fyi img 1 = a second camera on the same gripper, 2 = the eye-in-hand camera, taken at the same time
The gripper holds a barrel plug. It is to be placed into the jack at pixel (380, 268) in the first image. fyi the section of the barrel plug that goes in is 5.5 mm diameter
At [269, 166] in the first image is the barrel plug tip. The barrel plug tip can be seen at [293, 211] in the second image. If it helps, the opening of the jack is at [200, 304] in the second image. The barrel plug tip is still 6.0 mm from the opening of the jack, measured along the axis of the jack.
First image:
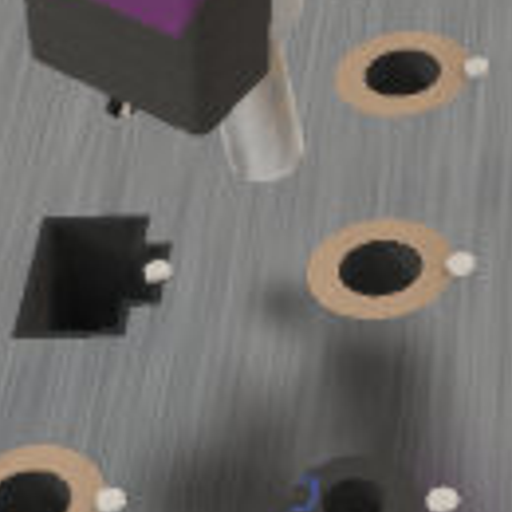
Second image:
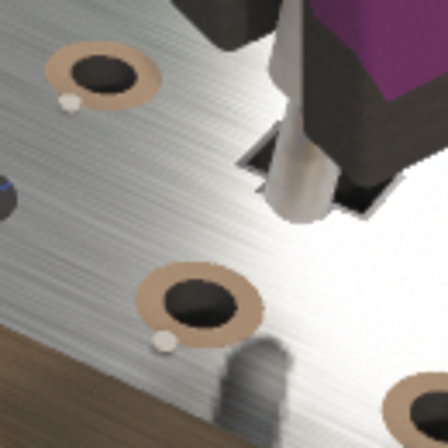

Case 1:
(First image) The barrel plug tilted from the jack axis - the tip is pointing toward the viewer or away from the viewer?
Toward
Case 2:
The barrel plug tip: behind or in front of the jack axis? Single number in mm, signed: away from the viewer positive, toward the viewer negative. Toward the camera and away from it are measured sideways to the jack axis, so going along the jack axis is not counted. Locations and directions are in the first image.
5.1
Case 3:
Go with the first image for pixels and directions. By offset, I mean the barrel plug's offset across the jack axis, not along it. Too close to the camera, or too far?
Too far.
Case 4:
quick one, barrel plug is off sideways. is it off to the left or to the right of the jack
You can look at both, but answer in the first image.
to the left
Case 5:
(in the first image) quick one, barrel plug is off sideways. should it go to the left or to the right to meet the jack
to the right
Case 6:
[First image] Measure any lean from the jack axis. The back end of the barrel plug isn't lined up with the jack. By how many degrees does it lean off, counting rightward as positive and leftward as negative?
-6°
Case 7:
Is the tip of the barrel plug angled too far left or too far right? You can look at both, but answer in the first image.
Too far right
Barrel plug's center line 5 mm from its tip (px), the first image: [254, 102]
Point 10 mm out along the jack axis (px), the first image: [373, 149]
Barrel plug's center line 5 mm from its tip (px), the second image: [308, 155]
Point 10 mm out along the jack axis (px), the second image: [207, 199]
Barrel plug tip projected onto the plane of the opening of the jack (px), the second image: [285, 272]
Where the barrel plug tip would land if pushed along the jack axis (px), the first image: [278, 235]
